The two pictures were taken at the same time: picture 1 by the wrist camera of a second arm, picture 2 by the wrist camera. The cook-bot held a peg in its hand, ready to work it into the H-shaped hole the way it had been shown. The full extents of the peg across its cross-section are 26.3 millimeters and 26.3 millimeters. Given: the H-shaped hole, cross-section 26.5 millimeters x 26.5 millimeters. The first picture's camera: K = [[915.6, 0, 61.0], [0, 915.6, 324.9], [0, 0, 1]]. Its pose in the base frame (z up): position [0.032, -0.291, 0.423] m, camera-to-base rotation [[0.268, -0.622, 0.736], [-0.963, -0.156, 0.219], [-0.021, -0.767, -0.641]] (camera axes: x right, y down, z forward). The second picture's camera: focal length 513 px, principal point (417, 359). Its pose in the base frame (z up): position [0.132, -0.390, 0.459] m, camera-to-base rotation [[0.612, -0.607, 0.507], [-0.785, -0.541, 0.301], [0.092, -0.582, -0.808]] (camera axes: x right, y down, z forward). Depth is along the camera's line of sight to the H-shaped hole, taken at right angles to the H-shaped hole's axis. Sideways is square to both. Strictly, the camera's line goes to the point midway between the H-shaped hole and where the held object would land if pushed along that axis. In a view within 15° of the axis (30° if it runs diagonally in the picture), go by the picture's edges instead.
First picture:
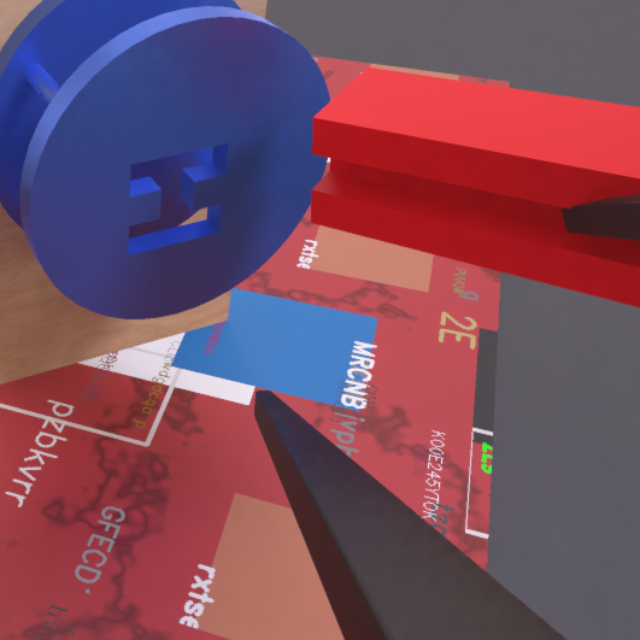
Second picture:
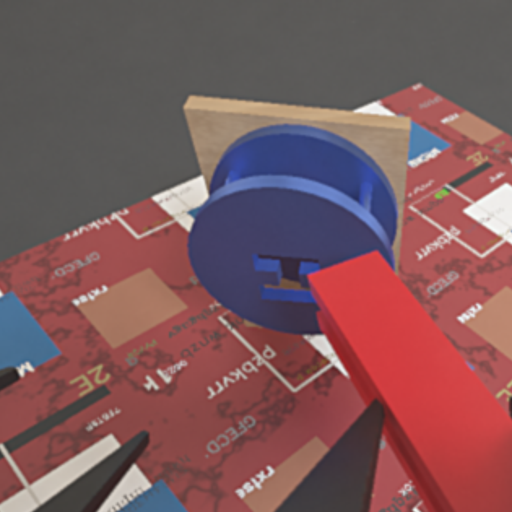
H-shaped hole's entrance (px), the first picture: (177, 200)
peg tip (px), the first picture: (339, 145)
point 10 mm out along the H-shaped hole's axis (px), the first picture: (195, 220)
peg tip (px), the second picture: (347, 290)
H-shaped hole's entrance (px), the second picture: (288, 279)
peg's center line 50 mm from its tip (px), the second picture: (412, 386)
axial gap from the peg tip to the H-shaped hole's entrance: 23.7 mm
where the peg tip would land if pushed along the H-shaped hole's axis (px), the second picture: (353, 246)
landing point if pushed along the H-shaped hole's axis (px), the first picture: (282, 101)
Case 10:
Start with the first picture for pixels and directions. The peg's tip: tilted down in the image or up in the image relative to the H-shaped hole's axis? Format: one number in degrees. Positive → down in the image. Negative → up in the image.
+25
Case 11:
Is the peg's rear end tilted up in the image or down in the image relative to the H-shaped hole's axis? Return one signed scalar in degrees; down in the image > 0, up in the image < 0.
-25
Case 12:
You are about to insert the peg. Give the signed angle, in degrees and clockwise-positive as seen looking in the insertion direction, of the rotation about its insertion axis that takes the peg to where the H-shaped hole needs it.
+5°
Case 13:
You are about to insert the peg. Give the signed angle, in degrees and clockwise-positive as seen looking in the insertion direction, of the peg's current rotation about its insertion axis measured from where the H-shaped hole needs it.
-5°
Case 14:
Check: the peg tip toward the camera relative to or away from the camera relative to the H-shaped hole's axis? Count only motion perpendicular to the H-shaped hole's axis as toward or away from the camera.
away
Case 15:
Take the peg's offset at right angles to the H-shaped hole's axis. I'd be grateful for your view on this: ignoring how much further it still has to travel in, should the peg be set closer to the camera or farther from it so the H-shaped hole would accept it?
closer
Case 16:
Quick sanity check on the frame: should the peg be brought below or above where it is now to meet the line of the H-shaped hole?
Below
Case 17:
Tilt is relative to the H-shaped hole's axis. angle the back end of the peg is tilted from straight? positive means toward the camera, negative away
-16°
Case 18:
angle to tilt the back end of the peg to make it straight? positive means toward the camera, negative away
+16°
